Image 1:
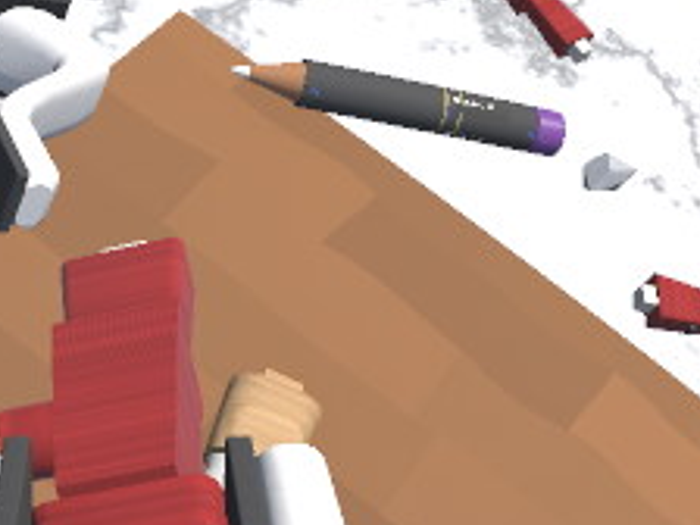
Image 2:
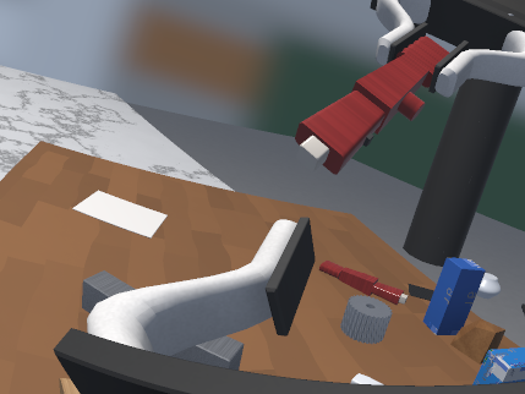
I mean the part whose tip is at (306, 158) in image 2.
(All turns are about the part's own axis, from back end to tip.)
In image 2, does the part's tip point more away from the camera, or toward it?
Toward

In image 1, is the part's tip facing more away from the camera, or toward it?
Away

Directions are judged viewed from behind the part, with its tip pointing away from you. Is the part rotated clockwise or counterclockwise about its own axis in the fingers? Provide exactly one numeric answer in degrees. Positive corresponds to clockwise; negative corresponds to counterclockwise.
-13

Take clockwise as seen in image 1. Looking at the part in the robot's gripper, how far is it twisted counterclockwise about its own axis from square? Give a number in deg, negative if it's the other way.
13

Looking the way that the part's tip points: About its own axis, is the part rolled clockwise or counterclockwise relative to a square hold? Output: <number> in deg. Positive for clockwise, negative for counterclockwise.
-13

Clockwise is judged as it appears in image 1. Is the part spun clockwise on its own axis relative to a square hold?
No
